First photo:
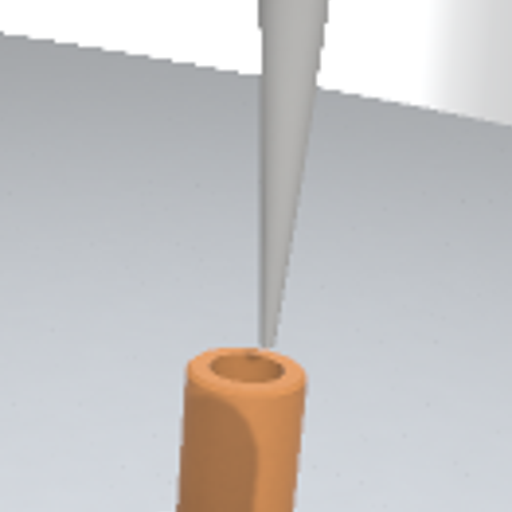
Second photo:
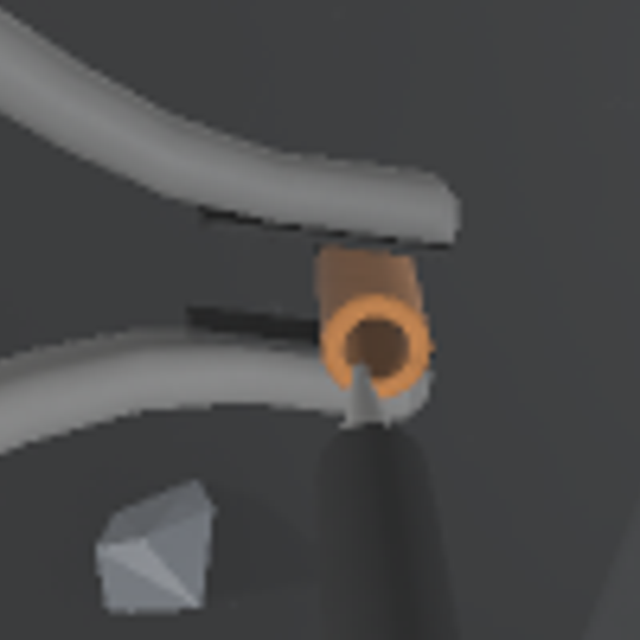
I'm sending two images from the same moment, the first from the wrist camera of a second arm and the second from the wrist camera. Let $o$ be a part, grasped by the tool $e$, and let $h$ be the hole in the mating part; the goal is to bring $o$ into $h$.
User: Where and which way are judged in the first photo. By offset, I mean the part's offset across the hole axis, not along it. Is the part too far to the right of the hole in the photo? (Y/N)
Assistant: Y

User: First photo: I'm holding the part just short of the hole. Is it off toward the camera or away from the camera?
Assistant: It's off toward the camera.

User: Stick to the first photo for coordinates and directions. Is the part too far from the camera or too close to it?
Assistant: Too close to the camera, by 1.3 mm.
